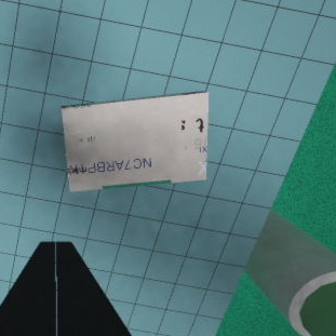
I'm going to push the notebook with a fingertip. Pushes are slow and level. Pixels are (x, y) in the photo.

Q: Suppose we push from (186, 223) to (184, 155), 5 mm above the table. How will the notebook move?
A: It slides, and turns counterclockwise by about 15° (seen from above).
